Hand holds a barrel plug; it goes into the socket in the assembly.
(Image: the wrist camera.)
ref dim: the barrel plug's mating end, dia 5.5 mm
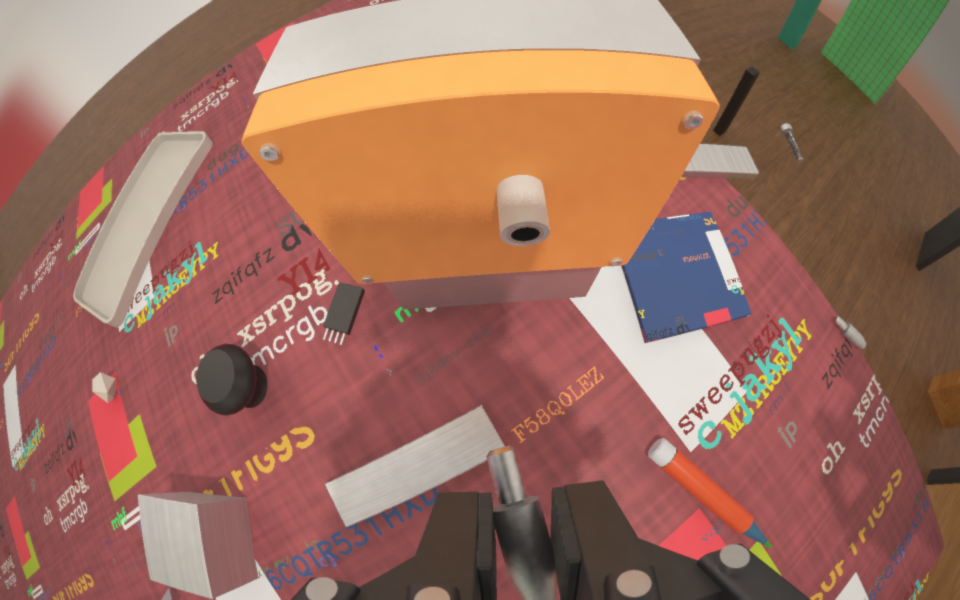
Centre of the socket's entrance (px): (525, 234)
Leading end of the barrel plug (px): (499, 448)
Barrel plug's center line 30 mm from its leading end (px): (538, 591)
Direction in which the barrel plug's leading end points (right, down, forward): [-0.25, -0.91, 0.32]
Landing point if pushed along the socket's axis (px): (486, 238)

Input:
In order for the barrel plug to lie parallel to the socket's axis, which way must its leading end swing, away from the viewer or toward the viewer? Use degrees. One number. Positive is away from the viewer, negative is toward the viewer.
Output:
2

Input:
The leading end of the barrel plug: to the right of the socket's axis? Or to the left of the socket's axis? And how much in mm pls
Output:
Left, 8.4 mm

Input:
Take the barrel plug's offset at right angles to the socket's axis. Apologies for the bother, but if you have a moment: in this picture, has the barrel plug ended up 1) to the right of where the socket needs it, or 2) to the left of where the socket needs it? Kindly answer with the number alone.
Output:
2

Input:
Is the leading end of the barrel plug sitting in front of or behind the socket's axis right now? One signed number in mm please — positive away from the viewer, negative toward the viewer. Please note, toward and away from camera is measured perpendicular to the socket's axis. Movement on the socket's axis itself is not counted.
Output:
0.1

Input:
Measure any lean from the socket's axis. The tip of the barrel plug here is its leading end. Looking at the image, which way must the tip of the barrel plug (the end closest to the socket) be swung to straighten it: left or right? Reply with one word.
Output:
right
